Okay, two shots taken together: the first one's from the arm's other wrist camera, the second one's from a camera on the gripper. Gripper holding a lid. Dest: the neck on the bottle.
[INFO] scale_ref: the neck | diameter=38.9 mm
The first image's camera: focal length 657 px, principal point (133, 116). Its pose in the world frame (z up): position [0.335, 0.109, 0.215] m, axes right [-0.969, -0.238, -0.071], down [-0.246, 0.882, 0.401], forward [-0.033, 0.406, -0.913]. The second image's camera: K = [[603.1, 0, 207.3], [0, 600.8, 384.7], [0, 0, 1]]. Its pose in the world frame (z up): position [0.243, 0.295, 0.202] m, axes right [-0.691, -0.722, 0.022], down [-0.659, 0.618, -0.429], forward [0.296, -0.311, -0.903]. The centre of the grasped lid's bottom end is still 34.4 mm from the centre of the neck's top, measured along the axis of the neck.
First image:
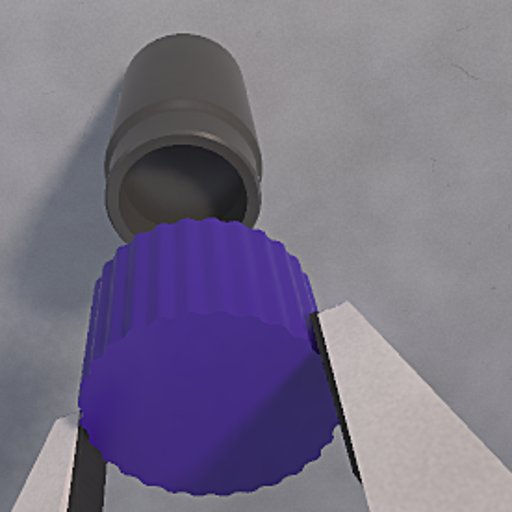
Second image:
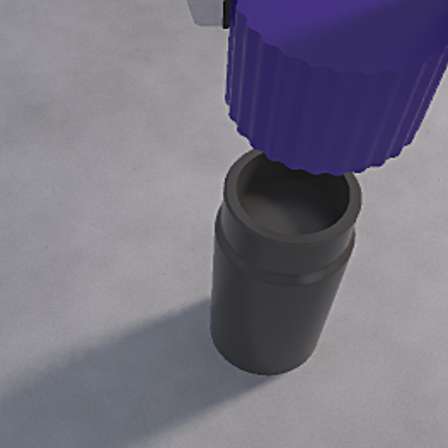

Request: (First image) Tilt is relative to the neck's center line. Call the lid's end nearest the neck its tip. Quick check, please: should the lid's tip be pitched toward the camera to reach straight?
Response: No
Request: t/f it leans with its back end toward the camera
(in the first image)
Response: false
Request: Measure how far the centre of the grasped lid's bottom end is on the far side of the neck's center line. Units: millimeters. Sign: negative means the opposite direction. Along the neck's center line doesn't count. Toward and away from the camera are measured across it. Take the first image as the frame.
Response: 4.1
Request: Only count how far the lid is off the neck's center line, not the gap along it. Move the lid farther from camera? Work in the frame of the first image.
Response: No
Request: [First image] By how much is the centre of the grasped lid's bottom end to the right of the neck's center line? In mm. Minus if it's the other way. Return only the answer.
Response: 3.9
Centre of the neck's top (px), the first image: (182, 202)
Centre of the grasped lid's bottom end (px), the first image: (201, 308)
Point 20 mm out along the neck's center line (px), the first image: (182, 249)
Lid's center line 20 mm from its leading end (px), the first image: (207, 388)
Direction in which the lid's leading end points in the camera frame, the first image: [0.04, -0.44, 0.90]
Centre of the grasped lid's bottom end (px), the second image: (323, 97)
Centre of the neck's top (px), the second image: (293, 189)
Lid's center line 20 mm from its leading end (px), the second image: (344, 12)
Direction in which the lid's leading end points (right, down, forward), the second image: [-0.02, 0.38, 0.92]
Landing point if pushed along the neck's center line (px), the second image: (299, 205)
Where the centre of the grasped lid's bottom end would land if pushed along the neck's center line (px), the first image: (198, 216)
